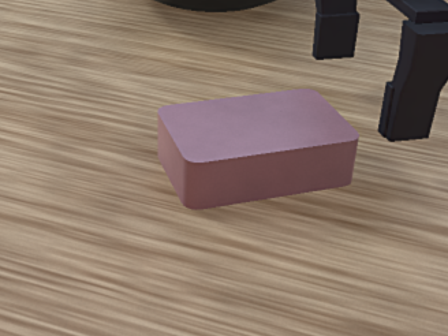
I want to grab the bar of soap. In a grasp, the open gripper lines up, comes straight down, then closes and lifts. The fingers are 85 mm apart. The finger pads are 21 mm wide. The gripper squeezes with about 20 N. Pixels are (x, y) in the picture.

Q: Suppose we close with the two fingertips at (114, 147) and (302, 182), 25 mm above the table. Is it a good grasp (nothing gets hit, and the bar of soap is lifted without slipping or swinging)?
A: No.
